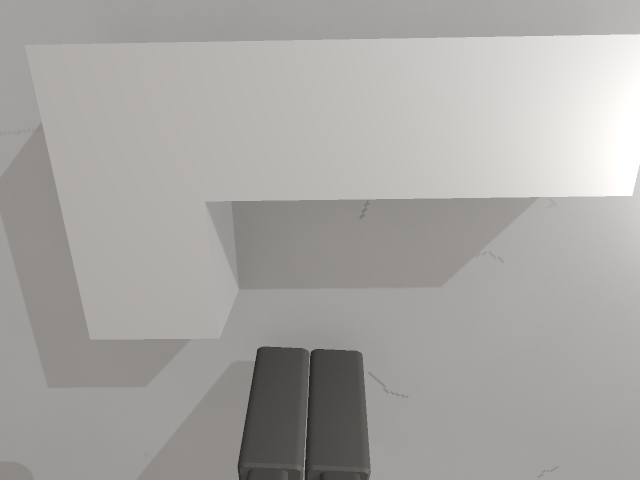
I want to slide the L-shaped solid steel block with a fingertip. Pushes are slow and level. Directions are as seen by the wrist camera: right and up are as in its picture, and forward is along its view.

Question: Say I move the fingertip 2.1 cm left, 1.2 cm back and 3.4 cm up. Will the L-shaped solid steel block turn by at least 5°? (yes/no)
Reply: yes

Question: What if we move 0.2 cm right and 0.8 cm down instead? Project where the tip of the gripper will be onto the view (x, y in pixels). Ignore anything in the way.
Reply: (319, 400)
